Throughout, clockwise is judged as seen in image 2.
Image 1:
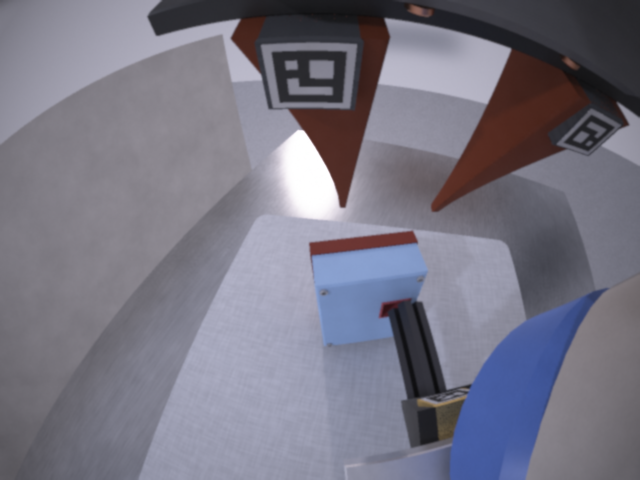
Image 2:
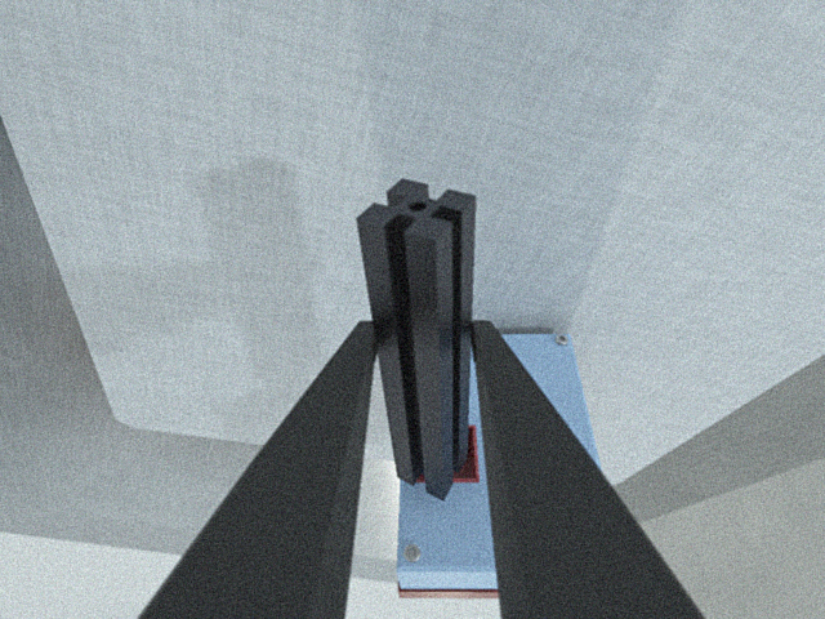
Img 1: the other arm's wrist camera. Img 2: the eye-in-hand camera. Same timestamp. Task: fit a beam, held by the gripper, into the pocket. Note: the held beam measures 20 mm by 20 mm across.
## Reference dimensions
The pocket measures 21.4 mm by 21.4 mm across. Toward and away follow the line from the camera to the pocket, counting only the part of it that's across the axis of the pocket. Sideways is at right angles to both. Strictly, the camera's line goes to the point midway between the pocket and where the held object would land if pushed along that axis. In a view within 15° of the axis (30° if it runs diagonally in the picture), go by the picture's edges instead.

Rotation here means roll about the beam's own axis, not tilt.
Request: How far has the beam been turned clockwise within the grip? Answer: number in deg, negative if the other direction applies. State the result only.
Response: +29
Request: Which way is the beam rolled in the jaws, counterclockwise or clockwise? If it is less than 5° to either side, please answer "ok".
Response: clockwise
